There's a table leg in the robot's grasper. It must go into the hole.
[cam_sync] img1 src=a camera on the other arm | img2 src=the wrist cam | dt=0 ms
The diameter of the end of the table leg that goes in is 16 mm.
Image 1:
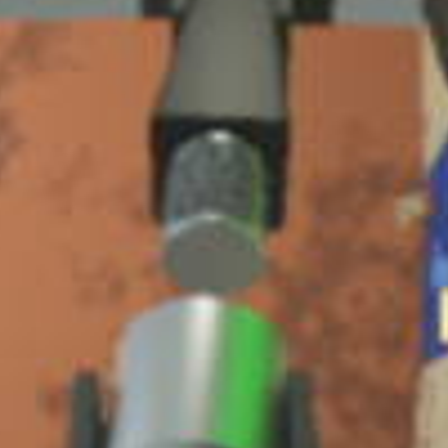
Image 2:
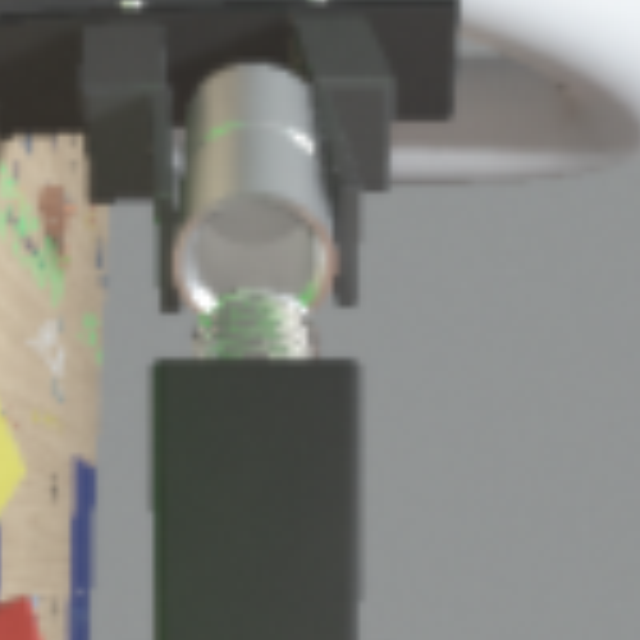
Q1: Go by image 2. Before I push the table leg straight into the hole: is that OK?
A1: Yes. It's lined up and straight, so guide it straight in.
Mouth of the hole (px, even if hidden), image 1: (202, 360)
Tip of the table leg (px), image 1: (210, 261)
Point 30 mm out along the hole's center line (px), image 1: (215, 219)
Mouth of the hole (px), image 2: (254, 265)
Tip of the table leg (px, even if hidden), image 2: (255, 341)
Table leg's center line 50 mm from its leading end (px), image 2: (256, 614)
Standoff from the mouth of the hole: 20.0 mm
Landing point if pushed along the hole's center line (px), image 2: (255, 264)
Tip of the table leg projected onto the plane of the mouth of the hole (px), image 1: (201, 359)
